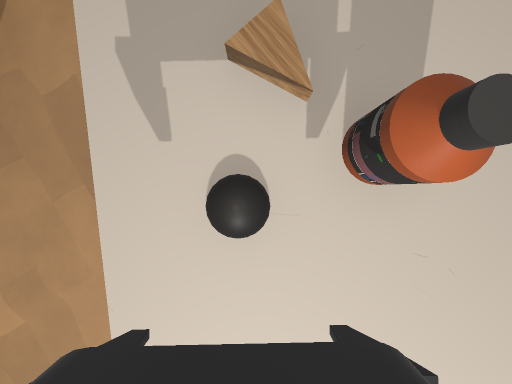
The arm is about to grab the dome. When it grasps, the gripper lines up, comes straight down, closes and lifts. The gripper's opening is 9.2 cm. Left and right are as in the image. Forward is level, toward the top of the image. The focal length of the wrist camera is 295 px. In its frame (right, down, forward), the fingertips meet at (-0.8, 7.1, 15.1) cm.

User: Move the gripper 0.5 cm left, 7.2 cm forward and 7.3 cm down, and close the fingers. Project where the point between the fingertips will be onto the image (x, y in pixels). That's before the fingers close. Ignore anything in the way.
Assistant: (237, 190)

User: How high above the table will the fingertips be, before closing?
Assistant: 1.5 cm

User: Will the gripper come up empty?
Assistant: Yes

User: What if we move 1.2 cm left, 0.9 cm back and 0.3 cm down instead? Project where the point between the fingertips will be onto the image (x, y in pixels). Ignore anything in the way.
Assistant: (217, 347)

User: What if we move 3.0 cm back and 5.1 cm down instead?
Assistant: (243, 338)

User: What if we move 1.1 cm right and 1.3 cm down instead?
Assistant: (260, 320)
